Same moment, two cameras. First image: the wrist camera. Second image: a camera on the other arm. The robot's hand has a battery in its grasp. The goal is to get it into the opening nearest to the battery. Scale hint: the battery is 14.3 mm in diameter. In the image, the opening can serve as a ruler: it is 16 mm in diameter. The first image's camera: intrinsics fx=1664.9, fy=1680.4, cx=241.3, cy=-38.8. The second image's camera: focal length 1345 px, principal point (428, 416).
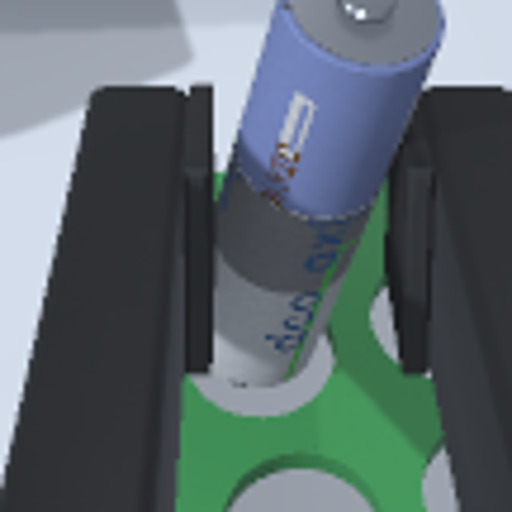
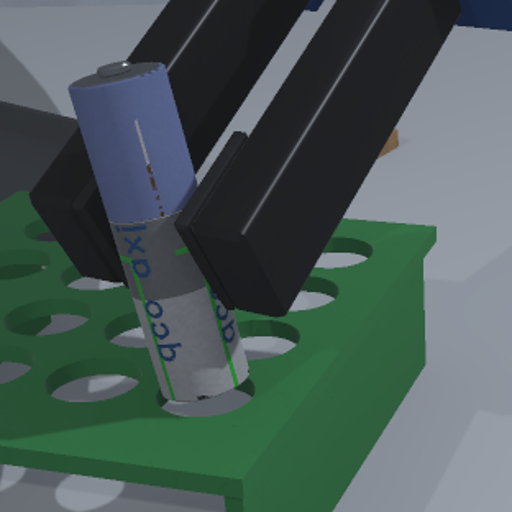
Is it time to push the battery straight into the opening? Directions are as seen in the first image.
Not yet. Tilt the battery's rear end 11° to the left, pivoting on its lower end. Shift the battery 1.1 mm to the right and 0.9 mm nearer to the camera. Then push it straight in.
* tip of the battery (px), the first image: (249, 328)
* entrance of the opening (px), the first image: (259, 348)
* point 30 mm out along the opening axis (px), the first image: (262, 175)
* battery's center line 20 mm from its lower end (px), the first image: (289, 216)
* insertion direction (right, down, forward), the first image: [0.00, 0.69, 0.72]
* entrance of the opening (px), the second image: (205, 392)
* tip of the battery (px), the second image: (206, 383)
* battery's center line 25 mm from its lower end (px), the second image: (163, 236)
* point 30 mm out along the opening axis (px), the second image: (185, 218)
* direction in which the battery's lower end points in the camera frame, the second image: [0.20, 0.89, 0.41]
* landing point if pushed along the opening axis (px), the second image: (208, 396)
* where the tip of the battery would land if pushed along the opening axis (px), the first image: (249, 340)

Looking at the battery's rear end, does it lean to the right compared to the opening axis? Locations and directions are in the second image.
no

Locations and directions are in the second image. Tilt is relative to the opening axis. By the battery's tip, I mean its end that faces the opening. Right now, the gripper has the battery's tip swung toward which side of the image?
Right
